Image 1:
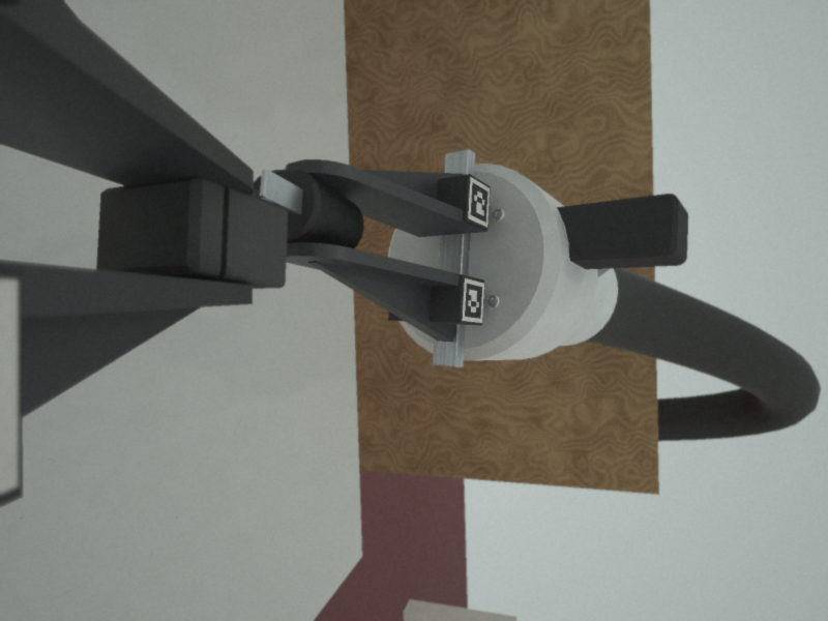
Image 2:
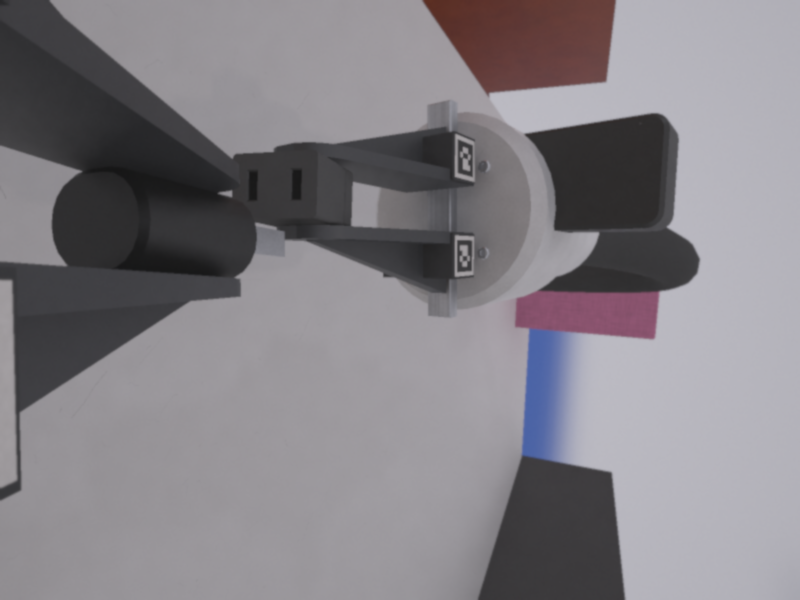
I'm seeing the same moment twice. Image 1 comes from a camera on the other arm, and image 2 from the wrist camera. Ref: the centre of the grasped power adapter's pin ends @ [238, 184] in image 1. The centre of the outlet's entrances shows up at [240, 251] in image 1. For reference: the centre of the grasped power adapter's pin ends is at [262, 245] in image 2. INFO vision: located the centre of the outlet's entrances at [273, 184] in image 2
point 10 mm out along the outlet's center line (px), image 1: [270, 258]
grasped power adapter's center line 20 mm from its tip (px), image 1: [288, 207]
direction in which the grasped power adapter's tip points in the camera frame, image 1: [-0.30, -0.07, -0.95]
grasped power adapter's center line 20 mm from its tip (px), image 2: [203, 237]
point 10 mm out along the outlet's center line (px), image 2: [250, 175]
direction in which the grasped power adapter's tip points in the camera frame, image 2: [0.35, -0.02, 0.94]
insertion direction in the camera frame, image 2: [0.28, -0.03, 0.96]
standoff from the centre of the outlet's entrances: 1.0 mm
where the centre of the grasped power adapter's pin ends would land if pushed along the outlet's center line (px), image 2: [264, 245]
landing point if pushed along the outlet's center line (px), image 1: [235, 182]
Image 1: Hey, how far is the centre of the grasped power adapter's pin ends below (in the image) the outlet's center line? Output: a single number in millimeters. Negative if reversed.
-14.1
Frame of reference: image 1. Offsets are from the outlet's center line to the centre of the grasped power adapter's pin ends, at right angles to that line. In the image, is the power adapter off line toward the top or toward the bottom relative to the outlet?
Toward the top
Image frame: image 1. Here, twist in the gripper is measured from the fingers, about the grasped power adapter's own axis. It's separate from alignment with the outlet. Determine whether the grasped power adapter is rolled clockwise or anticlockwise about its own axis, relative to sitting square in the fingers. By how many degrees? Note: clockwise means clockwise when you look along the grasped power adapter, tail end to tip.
0 degrees
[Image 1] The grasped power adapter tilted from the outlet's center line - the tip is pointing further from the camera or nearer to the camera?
nearer
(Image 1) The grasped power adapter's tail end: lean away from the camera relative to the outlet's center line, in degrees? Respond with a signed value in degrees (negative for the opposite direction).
4
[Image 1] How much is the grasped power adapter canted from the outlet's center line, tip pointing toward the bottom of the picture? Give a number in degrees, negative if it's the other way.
-2
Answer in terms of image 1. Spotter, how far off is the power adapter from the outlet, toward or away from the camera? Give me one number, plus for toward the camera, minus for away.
-7.1 mm
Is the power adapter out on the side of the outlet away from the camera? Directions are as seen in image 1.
Yes
